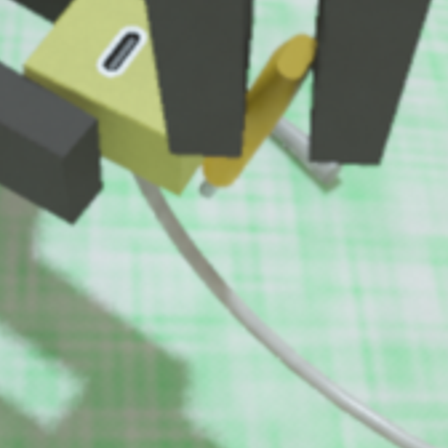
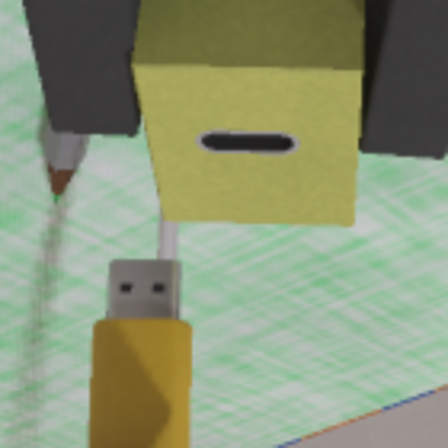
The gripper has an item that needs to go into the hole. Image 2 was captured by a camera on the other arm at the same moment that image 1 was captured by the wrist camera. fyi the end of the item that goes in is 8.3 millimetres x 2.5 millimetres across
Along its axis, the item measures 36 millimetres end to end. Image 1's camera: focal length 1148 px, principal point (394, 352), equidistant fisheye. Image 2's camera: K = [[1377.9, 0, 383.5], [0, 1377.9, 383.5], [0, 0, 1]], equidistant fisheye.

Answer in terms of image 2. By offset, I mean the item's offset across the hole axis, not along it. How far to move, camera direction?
25.1 mm toward the camera.
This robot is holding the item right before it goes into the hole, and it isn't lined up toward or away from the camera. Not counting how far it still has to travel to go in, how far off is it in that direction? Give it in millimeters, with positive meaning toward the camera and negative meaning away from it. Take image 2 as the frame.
-25.1 mm
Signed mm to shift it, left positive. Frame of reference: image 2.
-9.4 mm
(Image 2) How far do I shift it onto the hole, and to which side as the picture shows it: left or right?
9.4 mm to the right
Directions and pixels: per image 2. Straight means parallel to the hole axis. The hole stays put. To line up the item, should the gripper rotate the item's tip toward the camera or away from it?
Rotate the tip 13° away from the camera.
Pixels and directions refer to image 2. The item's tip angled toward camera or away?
toward
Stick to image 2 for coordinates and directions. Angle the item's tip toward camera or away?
away
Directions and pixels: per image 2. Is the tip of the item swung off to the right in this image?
No.
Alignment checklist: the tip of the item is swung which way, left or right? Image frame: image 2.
left
